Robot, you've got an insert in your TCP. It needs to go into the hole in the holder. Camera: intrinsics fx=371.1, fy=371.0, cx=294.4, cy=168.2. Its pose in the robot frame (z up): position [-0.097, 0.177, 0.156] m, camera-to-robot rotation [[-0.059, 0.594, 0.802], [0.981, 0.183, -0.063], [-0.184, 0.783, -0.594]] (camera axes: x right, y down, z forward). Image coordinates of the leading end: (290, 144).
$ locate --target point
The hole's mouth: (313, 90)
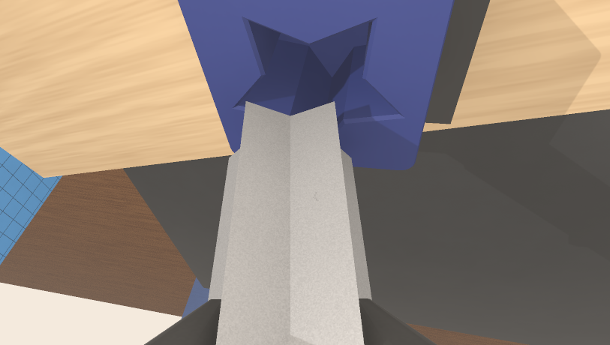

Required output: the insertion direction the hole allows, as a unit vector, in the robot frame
[0.00, 0.00, -1.00]

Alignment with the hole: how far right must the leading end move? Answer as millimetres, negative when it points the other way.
+2.9

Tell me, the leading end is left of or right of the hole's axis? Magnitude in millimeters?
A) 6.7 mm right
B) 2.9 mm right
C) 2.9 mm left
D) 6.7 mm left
C

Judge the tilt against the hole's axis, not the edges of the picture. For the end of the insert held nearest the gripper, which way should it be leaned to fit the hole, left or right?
left

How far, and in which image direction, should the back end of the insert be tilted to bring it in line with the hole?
10° to the left

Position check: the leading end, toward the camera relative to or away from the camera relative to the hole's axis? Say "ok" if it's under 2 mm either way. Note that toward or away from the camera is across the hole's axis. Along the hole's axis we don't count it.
Away

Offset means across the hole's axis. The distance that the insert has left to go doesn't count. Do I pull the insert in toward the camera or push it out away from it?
Pull it in toward the camera, 18.9 mm.
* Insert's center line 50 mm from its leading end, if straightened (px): (251, 295)

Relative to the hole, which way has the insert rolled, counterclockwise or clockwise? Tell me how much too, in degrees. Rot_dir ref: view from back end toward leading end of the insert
Clockwise, 6°

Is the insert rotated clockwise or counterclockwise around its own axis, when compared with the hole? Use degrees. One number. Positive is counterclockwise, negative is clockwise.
-6

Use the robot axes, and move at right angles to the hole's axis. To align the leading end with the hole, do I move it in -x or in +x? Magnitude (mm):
-x, 18.5 mm
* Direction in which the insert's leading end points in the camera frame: [-0.01, -0.76, 0.65]
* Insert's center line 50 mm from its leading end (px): (290, 294)
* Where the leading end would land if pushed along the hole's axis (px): (293, 130)
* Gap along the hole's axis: 6.0 mm

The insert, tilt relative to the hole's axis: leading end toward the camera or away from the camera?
Away
